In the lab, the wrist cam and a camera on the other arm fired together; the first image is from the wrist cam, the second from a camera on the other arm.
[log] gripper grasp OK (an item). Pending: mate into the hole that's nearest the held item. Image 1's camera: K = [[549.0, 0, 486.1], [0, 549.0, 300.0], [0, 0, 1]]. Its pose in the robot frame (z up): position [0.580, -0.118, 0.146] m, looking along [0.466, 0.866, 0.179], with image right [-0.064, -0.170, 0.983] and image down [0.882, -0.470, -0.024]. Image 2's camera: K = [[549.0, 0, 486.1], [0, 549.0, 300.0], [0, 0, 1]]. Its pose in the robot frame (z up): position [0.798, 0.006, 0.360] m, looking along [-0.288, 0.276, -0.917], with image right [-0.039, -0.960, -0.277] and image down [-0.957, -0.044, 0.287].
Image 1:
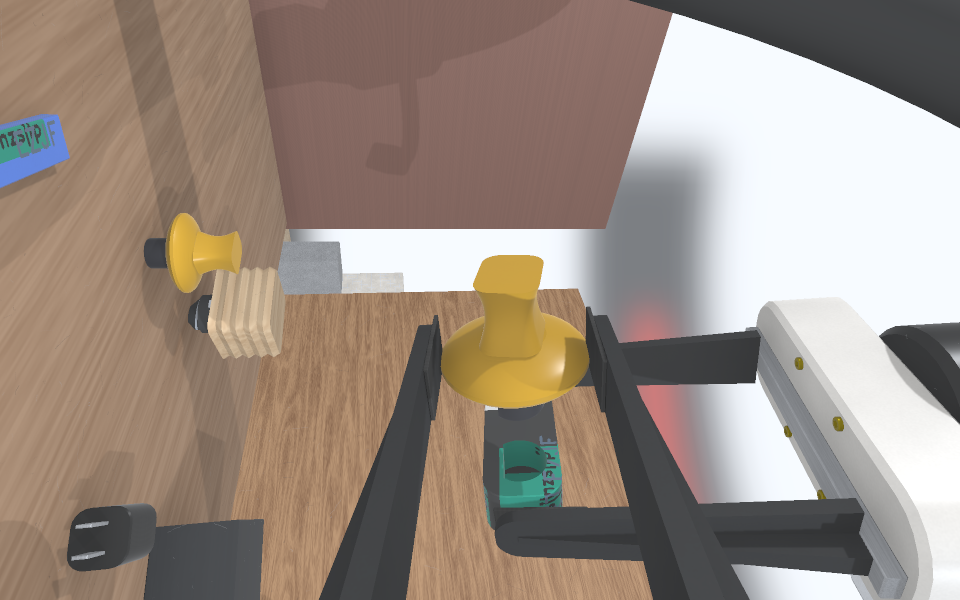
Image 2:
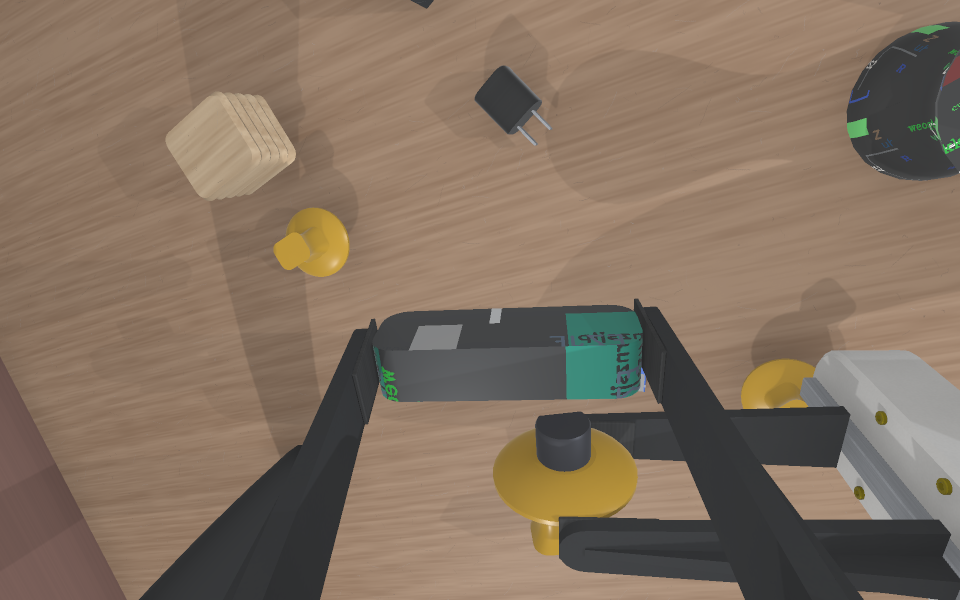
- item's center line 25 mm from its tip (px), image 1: (513, 344)
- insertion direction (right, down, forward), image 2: [-0.08, -0.91, -0.41]
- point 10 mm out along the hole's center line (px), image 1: (518, 439)
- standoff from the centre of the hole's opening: 19 mm
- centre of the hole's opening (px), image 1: (519, 460)
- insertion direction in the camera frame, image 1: [0.08, 0.87, 0.49]
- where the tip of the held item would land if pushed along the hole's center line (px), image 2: (561, 375)
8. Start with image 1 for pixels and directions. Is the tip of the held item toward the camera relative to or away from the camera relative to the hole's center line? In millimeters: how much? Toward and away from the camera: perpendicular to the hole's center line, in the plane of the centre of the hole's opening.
8 mm away
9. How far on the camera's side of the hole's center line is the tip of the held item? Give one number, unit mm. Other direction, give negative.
-8
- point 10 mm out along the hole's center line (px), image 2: (586, 399)
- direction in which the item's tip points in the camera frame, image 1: [0.08, 0.87, 0.49]
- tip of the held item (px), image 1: (517, 403)
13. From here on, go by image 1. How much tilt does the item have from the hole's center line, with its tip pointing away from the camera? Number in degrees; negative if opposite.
0
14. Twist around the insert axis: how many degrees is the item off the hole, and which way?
9°, clockwise
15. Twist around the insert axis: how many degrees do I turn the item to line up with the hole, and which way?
9°, counterclockwise
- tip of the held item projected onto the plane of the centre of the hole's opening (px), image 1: (519, 443)
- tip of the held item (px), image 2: (562, 422)
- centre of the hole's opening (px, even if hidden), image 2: (586, 374)
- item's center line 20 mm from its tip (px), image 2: (563, 467)
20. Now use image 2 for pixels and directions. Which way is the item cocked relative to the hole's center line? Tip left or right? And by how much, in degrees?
0°
